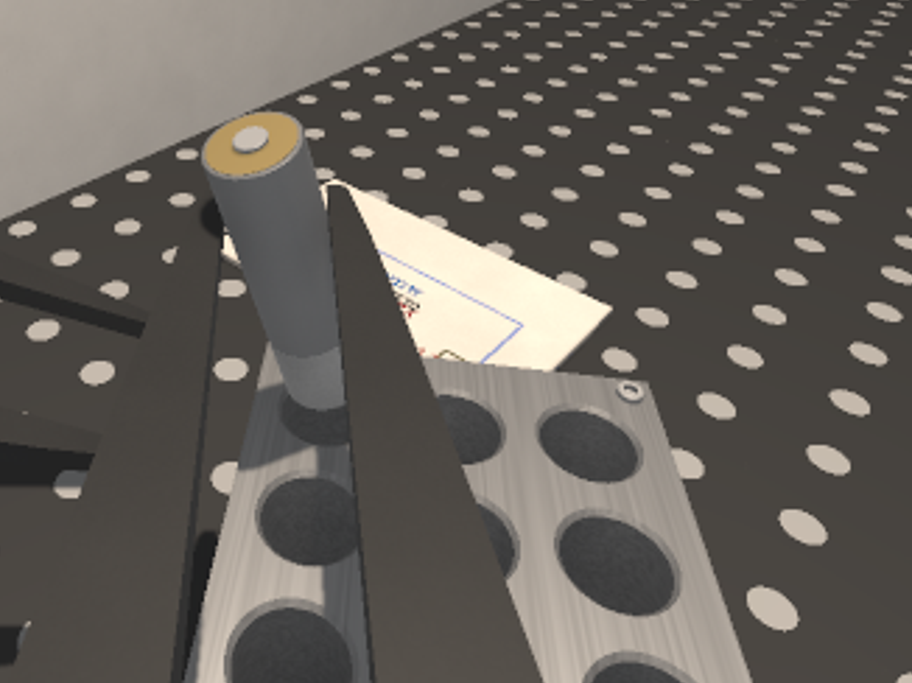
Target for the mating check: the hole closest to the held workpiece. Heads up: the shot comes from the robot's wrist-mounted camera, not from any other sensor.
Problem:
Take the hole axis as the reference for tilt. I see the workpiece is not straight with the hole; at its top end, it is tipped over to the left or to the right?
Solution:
It is tipped to the left.
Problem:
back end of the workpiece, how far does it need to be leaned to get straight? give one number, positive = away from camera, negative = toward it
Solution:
+12°
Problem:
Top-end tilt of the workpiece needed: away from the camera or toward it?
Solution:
The top end needs tilting 12° away from the camera.
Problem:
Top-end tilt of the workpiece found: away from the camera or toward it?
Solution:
The top end is tilted 12° toward the camera.
